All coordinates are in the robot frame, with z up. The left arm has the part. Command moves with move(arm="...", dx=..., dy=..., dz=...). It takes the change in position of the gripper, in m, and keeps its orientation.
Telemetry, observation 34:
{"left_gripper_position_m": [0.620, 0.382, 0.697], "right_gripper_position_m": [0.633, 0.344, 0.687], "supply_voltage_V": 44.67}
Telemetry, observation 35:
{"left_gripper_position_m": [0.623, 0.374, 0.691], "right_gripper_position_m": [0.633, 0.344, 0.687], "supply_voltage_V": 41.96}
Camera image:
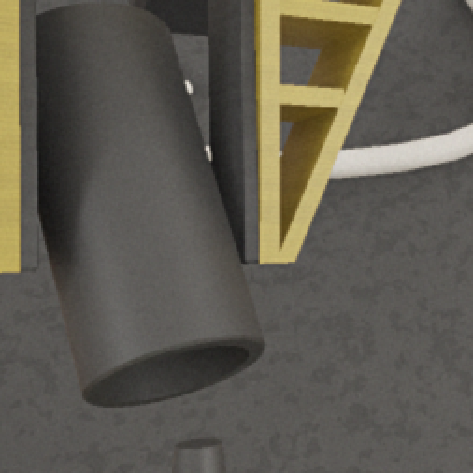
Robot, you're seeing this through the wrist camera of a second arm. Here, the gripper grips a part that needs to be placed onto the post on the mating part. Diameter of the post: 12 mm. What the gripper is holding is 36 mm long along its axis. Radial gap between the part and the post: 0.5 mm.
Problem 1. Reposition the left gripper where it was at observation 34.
move(arm="left", dx=-0.003, dy=0.008, dz=0.006)
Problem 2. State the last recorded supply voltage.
41.96 V
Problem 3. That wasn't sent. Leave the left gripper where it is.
move(arm="left", dx=0.000, dy=0.000, dz=0.000)
